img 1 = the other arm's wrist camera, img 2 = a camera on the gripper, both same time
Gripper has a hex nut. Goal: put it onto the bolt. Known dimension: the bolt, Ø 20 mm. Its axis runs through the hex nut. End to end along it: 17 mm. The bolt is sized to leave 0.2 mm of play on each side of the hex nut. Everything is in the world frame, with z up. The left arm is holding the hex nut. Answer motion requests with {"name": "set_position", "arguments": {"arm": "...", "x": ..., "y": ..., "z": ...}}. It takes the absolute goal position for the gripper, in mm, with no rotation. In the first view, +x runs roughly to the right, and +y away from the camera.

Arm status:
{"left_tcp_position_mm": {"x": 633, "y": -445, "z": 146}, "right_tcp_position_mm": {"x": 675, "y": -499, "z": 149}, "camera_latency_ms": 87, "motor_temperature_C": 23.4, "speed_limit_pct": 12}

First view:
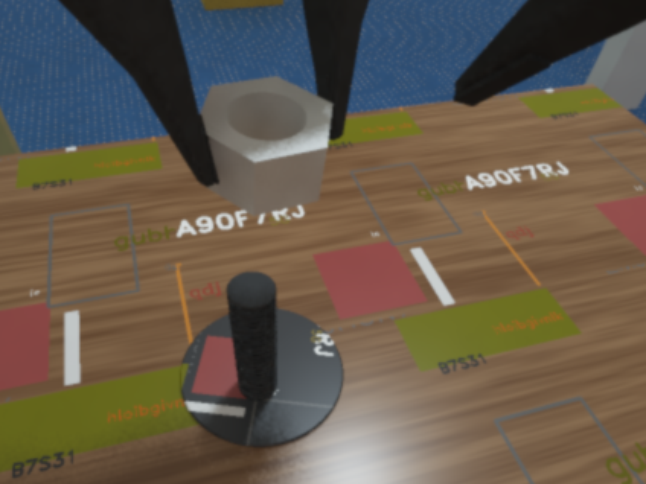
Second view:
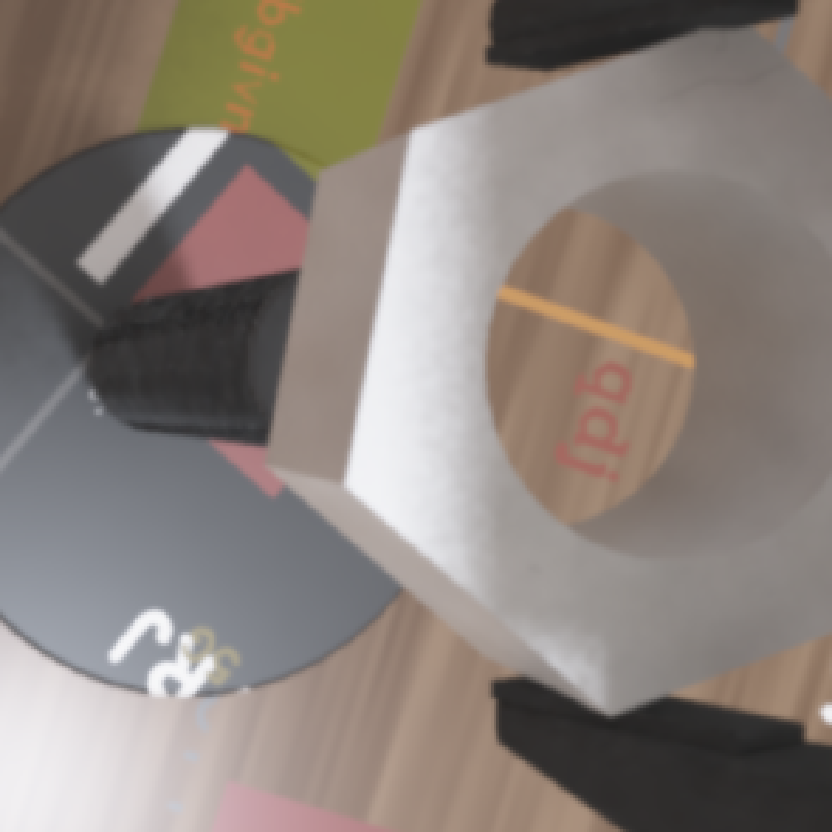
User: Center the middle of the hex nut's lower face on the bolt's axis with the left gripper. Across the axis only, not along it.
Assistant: {"name": "set_position", "arguments": {"arm": "left", "x": 626, "y": -438, "z": 146}}

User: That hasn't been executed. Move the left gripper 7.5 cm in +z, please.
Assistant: {"name": "set_position", "arguments": {"arm": "left", "x": 633, "y": -445, "z": 221}}
